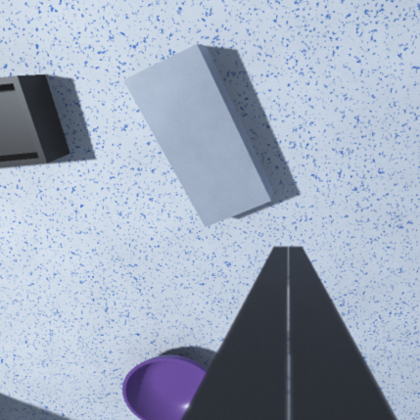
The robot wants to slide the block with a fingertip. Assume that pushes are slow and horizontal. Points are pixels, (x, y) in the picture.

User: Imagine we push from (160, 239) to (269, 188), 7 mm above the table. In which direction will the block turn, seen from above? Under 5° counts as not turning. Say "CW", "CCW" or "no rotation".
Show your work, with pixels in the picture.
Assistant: In the picture, it goes mostly right.
The center of mass is at (205, 139).
The push's line passes below the center of mass.
Pushing right, below the center of mass, turns it counterclockwise.
Answer: CCW
